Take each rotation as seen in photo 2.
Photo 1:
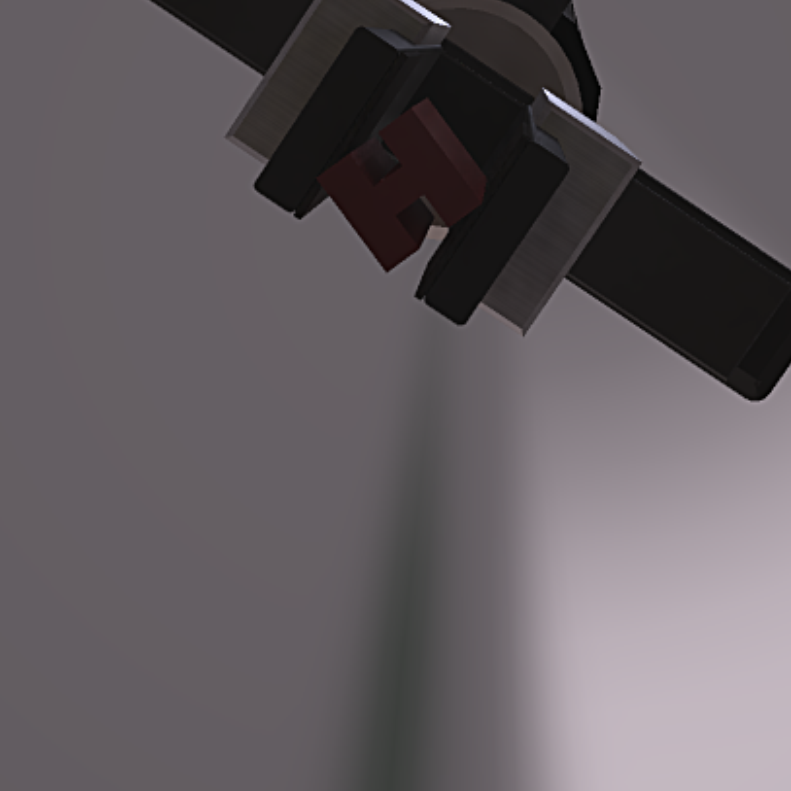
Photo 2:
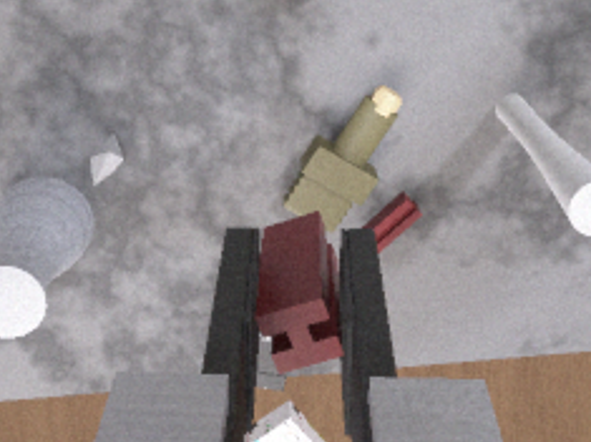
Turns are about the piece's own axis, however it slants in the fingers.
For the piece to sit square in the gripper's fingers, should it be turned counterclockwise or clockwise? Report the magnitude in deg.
20 deg clockwise

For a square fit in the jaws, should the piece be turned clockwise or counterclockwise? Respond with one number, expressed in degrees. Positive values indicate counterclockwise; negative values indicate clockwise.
-20
